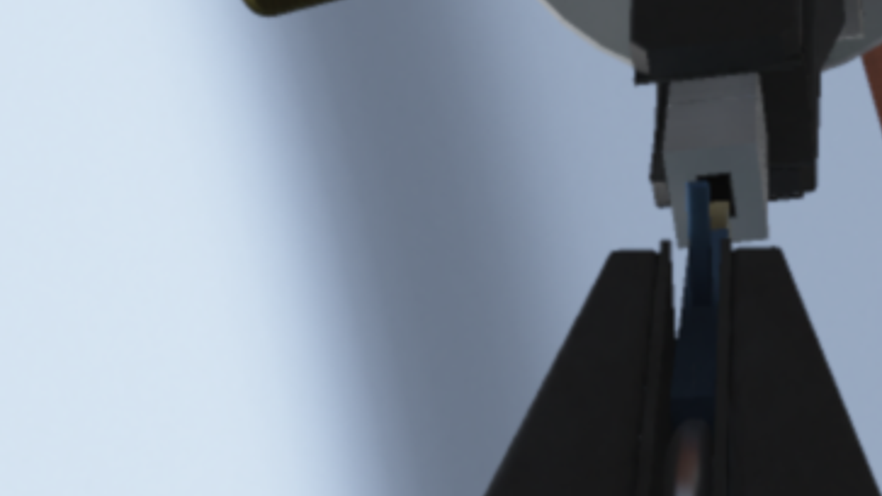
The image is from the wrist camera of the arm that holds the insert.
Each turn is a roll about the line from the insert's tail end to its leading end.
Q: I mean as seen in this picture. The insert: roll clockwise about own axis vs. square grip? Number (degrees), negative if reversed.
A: 0

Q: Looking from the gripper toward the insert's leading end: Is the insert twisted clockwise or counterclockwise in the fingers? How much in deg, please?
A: 0 deg
